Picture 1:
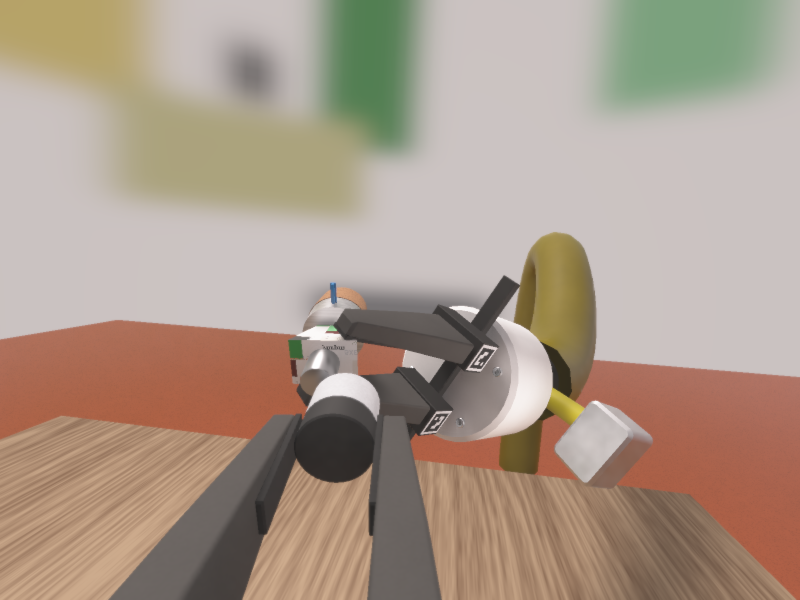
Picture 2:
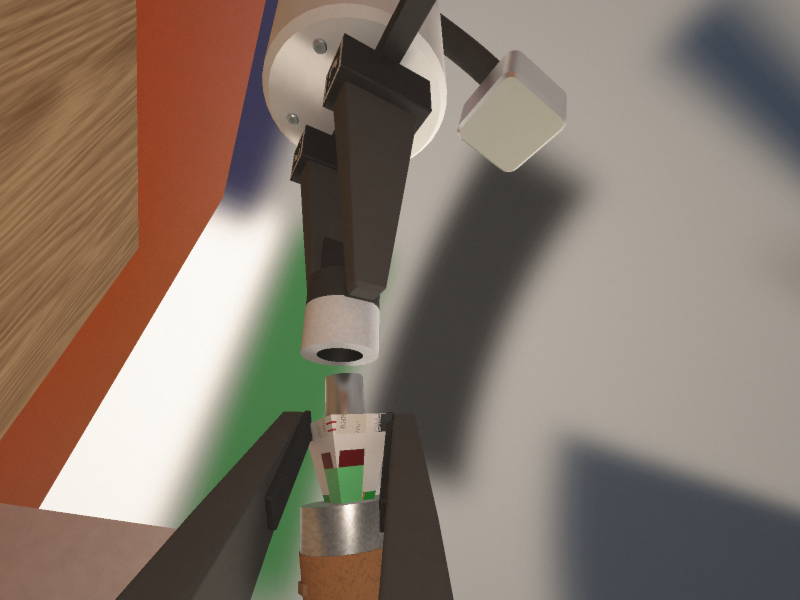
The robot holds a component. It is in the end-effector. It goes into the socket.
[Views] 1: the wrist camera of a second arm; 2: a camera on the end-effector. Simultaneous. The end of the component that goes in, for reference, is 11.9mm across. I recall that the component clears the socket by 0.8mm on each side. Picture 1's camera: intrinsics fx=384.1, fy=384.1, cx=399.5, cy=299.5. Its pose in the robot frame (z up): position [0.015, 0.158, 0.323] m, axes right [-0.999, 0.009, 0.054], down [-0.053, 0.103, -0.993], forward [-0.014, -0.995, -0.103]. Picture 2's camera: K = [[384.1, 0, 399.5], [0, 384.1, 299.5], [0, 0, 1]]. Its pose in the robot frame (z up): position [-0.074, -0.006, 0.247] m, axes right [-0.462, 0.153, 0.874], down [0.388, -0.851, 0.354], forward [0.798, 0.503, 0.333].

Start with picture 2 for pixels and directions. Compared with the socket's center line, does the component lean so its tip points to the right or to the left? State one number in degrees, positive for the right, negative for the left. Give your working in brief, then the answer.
Tip at [343, 377]
50 mm back along its center line: [351, 565]
If it were straight, that would be at [332, 568]
The difference has a component of 18.8 px to the right
At about 3.87 px/mm, that's 18.8 / 3.87 = 4.9 mm
Its rear end leans asin(4.9 / 50) = 6° that way, so its tip points to the left
So: -6
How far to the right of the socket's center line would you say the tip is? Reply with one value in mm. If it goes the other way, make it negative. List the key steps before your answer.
Tip at [343, 377], socket at [340, 355]
Gap along the axis ≈ 3.3 mm
Pushed straight in, it lands at [344, 366]
Its miss has a component of 5.2 px to the right
Scale that way ≈ 3.31 px/mm
Offset = 5.2 / 3.31 = 1.6 mm
So: 1.6
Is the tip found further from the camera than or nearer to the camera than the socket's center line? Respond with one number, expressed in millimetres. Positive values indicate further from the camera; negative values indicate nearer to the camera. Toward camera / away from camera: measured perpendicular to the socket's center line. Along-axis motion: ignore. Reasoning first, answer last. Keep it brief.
Picture 2: tip at [343, 377], socket at [340, 355]
Picture 1: tip at [316, 383], socket at [346, 403]
Let g be the gap along the axis, d the offset away from picture 2's camera, and s the offset to the right in picture 2
s ≈ 1.6 mm
In picture 2 it looks 6.7 mm out along the axis: 0.95 g + 0.3 d = 6.7
In picture 1 it looks -11.3 mm across the axis (right is positive): -0.99 d + 0.13 s = -11.3
Solving: g = 3.4 mm, d = 11.6 mm
So: 11.6
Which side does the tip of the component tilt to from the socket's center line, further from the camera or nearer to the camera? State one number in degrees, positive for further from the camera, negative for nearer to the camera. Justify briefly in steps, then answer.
Tip at [343, 377]
50 mm back along its center line: [351, 565]
If it were straight, that would be at [332, 568]
The difference has a component of 1.2 px further from the camera
At about 0.72 px/mm, that's 1.2 / 0.72 = 1.7 mm
Its rear end leans asin(1.7 / 50) = 2° that way, so its tip points nearer to the camera
So: -2
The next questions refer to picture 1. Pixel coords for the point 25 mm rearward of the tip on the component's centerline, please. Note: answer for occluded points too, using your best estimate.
[329, 346]
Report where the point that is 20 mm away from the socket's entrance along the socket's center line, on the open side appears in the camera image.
[353, 375]
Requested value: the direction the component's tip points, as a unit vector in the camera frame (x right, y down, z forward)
[-0.01, 0.38, -0.93]
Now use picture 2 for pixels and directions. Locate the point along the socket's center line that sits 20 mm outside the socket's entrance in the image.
[335, 427]
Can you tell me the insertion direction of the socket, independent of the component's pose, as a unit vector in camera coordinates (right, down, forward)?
[-0.01, -0.90, 0.44]
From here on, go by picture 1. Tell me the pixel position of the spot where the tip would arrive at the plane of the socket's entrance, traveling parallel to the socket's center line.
[314, 387]
